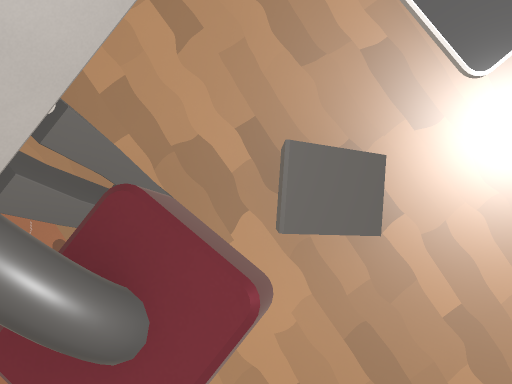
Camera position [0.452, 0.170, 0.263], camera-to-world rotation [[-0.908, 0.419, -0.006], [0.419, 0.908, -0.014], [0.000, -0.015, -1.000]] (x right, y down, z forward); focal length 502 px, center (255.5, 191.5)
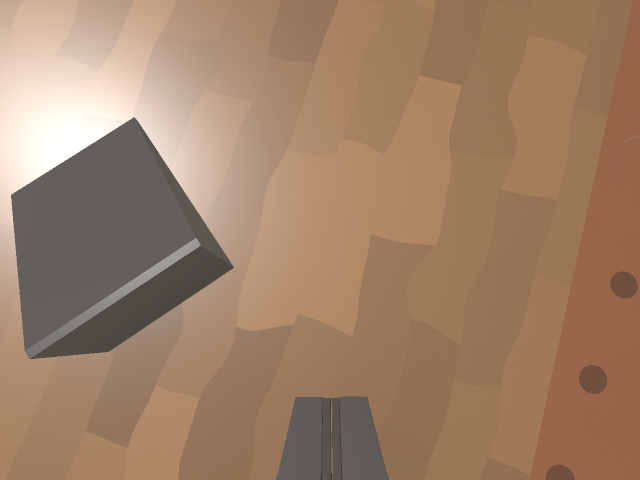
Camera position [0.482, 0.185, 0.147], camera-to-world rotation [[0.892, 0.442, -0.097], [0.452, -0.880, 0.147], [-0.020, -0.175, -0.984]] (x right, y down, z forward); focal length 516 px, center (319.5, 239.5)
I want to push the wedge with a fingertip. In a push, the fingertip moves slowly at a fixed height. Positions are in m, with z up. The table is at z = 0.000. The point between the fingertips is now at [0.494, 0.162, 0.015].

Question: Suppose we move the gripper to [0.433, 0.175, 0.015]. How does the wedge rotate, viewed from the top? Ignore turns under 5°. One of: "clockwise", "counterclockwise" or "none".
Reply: none
